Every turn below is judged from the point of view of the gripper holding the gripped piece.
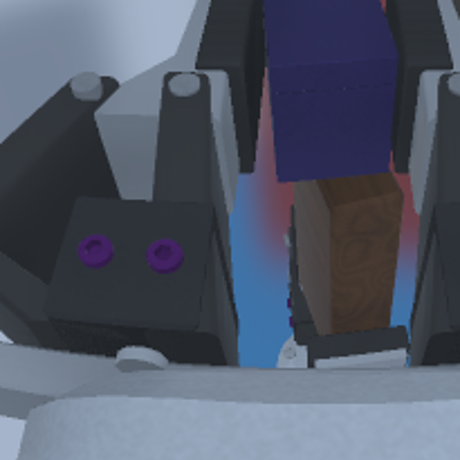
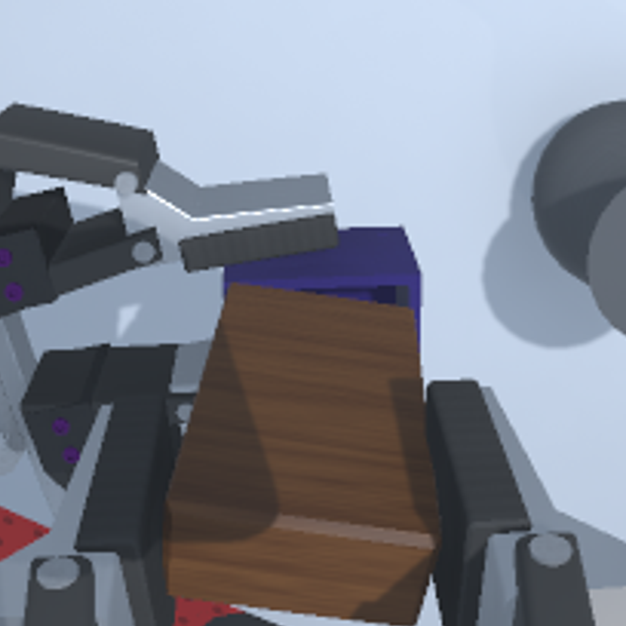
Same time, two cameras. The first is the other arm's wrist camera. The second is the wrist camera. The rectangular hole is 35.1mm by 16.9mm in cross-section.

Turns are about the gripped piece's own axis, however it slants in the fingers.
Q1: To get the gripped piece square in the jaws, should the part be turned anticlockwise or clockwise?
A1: Anticlockwise
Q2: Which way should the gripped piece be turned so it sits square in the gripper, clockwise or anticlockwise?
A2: Anticlockwise
